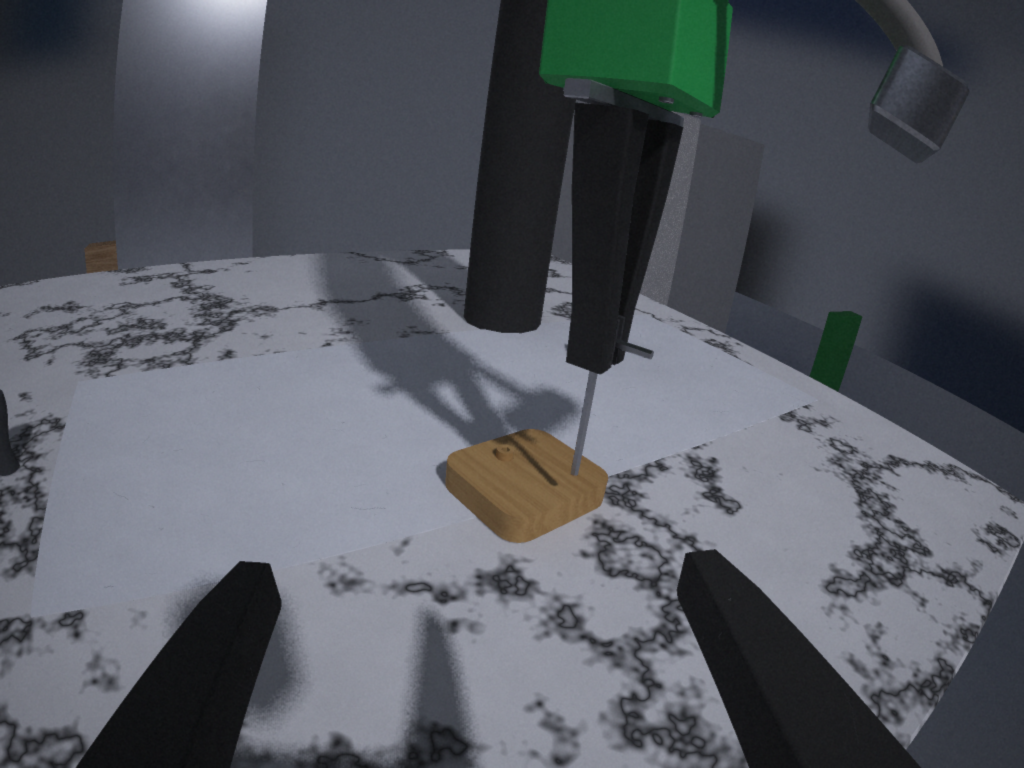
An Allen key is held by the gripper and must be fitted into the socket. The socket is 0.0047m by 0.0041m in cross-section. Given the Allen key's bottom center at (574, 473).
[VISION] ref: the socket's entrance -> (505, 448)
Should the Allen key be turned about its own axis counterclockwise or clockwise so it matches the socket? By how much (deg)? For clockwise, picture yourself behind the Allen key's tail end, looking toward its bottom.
Unclear from this view: probably between 51° clockwise and 3° counterclockwise. A closer look or another angle would help.
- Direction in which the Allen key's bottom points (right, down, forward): [-0.11, 0.90, 0.43]
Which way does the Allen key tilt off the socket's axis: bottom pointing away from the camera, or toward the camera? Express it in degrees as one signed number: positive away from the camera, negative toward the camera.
1
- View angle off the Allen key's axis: 57°
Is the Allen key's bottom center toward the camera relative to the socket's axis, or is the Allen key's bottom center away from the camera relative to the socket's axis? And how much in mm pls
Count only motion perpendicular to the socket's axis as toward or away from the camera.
Toward, 28.2 mm
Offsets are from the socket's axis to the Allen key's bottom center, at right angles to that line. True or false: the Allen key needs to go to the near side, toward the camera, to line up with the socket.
False
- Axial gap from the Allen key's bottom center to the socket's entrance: 10.0 mm
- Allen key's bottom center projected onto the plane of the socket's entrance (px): (570, 491)
